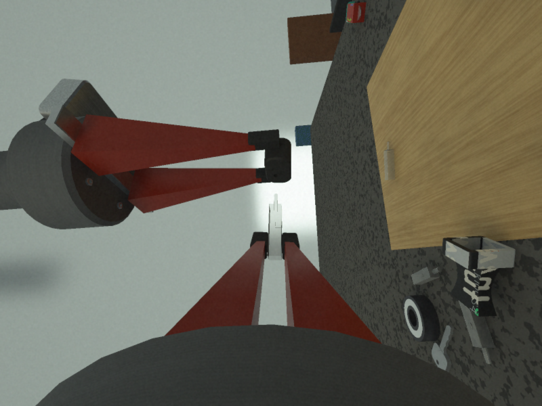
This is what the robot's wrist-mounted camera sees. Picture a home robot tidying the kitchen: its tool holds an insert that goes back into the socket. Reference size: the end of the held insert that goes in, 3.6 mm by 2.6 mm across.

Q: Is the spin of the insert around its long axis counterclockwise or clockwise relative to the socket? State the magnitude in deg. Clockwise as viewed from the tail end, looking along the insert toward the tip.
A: Can't tell exactly from this view: somewhere between 66° clockwise and 18° counterclockwise. A closer look or another angle would help.
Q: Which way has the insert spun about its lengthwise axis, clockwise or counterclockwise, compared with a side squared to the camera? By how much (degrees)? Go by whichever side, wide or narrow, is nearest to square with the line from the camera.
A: Unclear from this view: probably between 40° clockwise and 45° counterclockwise. A closer look or another angle would help.
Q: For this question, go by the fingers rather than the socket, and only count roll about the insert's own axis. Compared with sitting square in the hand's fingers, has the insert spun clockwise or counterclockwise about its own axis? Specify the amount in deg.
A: Can't tell exactly from this view: somewhere between 39° clockwise and 46° counterclockwise. I'd look again from closer, or from another side.
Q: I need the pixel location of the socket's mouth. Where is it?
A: (275, 175)
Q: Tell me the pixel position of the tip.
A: (275, 194)
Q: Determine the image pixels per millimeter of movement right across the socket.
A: 1.4
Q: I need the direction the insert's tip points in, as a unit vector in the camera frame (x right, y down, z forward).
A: [0.03, -0.89, 0.46]
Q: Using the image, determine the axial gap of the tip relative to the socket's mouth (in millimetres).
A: 16.0 mm
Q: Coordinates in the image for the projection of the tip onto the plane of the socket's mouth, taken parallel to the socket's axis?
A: (276, 175)
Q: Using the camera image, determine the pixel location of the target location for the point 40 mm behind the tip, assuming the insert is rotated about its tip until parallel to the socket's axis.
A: (274, 250)
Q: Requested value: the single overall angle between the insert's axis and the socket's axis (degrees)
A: 0°
